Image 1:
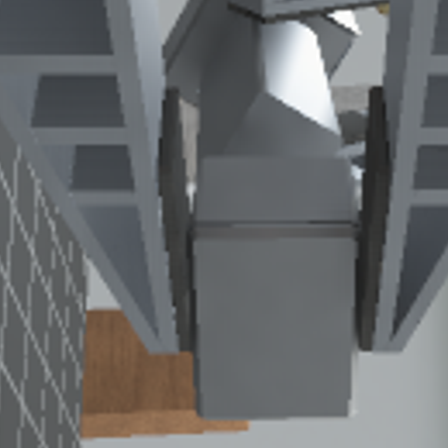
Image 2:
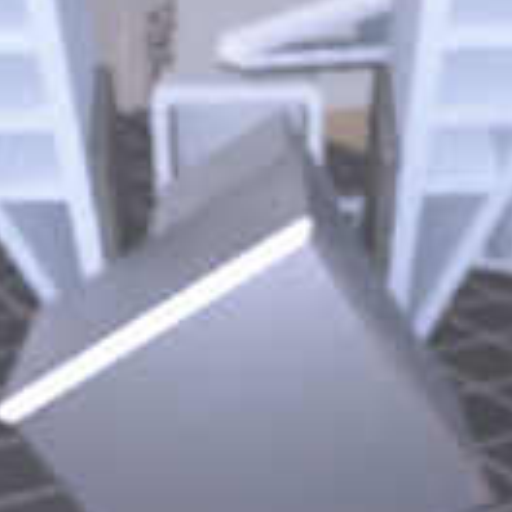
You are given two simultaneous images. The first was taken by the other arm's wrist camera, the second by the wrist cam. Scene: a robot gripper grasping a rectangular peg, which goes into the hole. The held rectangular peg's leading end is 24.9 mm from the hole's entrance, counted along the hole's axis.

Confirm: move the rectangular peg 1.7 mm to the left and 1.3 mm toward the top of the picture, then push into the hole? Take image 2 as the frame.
No. Swing the rectangular peg's back end 3 degrees toward the top of the picture, pivoting on its leading end. Twist it 32 degrees clockwise, as seen from its back end. Then make that move, and push it straight in.
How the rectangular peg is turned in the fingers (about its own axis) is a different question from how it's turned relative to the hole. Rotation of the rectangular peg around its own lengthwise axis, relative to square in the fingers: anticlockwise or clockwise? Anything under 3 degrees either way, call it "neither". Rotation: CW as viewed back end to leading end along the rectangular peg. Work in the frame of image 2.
Anticlockwise
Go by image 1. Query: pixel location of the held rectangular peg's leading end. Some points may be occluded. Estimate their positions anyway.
[267, 171]
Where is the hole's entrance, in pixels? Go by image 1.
[275, 248]
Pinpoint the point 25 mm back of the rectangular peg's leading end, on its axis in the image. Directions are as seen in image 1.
[262, 118]
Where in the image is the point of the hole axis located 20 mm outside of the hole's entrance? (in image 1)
[276, 192]
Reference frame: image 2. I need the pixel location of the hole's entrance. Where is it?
[238, 151]
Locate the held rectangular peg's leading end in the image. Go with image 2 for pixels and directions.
[249, 192]
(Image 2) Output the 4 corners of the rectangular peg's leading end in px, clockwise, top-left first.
[156, 188], [283, 107], [340, 196], [216, 273]
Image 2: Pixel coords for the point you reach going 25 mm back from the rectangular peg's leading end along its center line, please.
[249, 244]
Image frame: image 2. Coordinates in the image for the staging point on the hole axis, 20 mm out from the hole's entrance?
[237, 176]
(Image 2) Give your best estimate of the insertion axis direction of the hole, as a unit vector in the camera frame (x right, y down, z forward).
[-0.04, -0.38, 0.92]
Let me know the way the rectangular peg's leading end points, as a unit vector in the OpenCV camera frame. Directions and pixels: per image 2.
[-0.04, -0.43, 0.90]
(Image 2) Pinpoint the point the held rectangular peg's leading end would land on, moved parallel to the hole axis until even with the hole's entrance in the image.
[249, 159]
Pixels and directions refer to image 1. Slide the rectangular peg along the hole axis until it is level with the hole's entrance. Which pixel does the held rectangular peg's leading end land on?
[266, 237]
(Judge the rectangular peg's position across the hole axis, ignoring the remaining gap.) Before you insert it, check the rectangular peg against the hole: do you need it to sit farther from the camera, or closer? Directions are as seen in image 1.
Farther
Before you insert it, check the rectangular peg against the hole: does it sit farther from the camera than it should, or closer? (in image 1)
Closer
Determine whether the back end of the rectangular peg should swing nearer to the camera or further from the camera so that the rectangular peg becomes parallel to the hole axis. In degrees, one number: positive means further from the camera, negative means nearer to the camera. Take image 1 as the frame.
0
